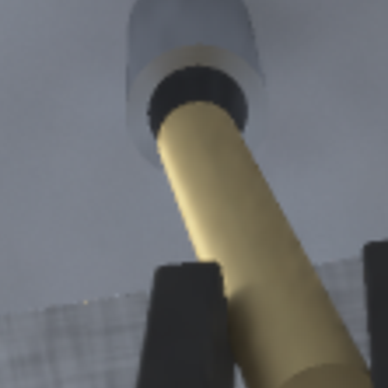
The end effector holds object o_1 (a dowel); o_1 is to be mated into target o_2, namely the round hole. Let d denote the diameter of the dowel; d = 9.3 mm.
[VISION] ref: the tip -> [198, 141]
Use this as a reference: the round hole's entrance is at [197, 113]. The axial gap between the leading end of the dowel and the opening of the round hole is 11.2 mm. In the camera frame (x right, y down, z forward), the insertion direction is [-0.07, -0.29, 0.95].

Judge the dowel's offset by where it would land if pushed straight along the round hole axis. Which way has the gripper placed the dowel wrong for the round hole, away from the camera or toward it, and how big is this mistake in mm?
Toward the camera, 1 mm.

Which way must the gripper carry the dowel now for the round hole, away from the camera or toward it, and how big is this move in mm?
Away from the camera, 1 mm.

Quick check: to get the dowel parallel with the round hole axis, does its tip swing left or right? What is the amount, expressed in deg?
Right, 6 deg

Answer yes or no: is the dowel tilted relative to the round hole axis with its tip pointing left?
Yes

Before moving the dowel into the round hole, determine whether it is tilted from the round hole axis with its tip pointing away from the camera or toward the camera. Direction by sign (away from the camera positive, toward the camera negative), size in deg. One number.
3

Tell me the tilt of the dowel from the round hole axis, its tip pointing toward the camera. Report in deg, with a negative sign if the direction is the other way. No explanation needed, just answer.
-3
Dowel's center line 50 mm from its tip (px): [278, 317]
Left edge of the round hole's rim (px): [147, 118]
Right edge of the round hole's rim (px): [247, 108]
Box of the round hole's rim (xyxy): [147, 65, 248, 159]
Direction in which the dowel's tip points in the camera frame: [-0.18, -0.22, 0.96]
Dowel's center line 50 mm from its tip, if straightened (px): [218, 357]
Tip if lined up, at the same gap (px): [201, 147]
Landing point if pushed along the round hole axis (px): [195, 107]
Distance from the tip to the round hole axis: 1 mm
